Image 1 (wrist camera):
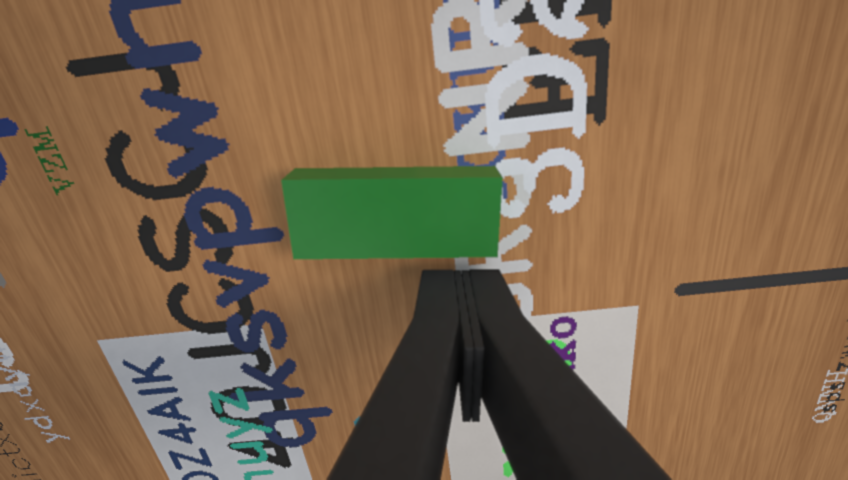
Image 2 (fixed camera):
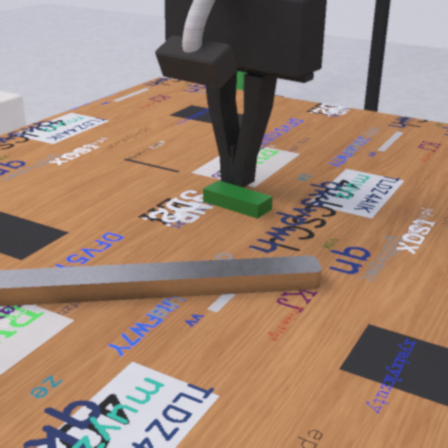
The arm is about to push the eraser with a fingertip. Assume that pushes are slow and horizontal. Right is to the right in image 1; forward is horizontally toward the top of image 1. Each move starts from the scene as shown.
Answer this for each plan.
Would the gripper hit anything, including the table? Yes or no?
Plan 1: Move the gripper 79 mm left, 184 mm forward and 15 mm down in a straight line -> Yes
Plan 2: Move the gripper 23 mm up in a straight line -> No
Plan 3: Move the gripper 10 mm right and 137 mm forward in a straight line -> Yes
